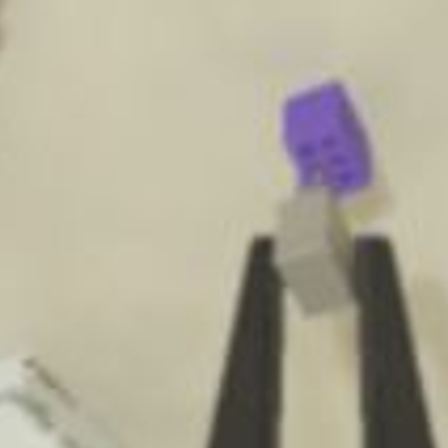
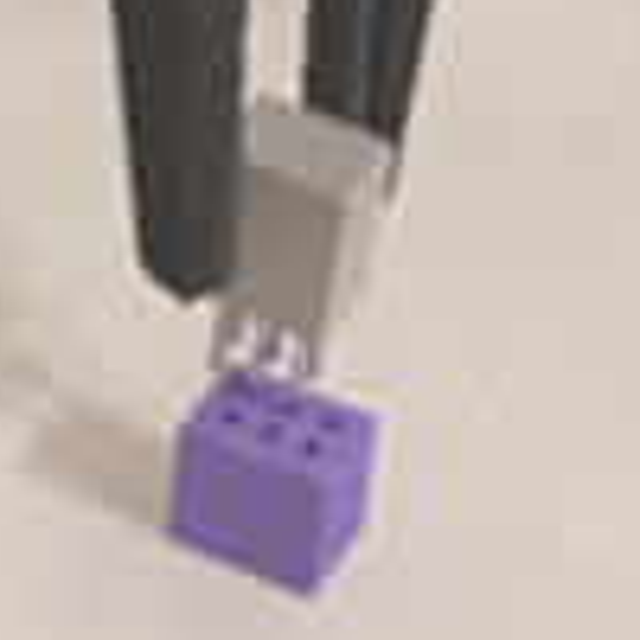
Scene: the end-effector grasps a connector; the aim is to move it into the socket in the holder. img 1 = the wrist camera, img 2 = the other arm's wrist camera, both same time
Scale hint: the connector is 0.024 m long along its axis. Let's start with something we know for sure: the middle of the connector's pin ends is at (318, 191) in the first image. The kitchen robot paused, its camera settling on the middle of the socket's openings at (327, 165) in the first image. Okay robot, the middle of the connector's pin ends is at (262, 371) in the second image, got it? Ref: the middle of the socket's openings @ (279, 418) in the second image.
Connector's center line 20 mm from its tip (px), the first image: (316, 266)
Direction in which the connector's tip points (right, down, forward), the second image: [-0.01, 0.68, 0.73]
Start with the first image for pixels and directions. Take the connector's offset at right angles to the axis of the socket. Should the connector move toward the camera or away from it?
toward
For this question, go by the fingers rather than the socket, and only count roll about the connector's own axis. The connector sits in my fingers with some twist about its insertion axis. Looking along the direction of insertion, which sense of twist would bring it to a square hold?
Clockwise
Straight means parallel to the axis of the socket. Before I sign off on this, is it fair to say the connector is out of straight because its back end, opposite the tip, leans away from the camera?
No
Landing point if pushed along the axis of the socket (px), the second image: (260, 384)
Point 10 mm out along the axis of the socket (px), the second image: (290, 323)
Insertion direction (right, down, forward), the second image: [0.03, 0.72, 0.70]
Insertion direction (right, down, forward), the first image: [0.01, -0.63, 0.77]
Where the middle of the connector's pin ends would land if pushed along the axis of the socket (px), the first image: (318, 186)
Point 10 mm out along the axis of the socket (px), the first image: (327, 204)
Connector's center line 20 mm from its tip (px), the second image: (296, 183)
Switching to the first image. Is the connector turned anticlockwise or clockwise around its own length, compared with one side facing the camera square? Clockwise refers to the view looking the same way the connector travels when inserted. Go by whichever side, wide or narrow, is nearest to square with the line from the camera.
Anticlockwise
